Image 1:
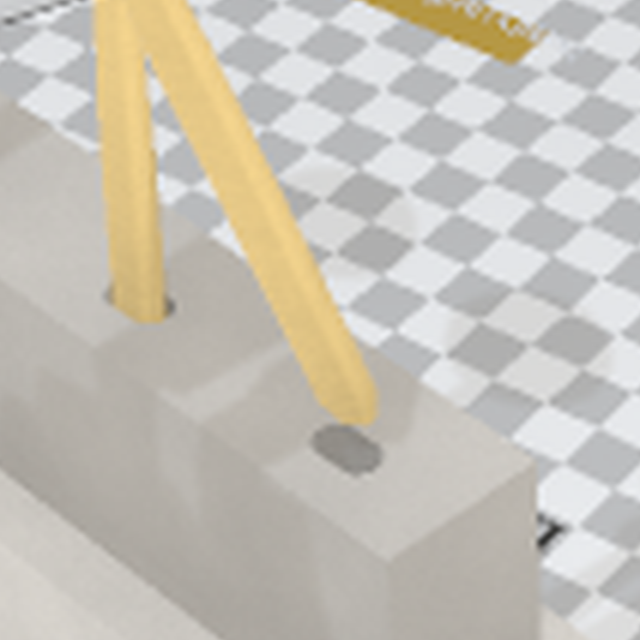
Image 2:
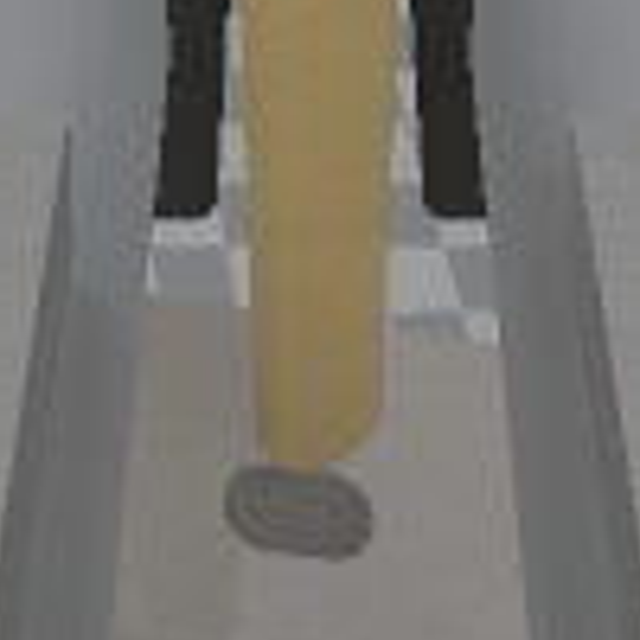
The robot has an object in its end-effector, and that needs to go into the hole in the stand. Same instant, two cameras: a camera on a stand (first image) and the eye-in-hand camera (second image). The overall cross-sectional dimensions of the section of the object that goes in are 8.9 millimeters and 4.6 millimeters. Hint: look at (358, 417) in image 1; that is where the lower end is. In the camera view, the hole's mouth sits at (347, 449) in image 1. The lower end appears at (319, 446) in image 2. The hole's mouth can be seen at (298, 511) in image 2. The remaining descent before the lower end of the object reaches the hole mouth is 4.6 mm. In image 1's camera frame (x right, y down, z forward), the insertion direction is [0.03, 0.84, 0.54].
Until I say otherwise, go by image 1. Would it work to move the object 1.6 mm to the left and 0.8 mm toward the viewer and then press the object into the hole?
Not yet. Tilt the object's upper end 18.5 deg to the right, pivoting on its lower end. Twist it 17.5 deg clockwise, as seen from its upper end. Then make that move, and slide it straight in.
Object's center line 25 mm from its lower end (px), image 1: (288, 275)
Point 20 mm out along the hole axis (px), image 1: (341, 331)
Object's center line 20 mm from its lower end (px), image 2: (319, 306)
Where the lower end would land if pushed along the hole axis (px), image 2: (304, 488)
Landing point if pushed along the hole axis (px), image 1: (359, 444)

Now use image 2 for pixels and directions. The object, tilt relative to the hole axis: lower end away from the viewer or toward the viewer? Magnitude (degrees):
16.6 deg away

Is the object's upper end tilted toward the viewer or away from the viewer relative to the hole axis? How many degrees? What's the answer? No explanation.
16.6 deg toward
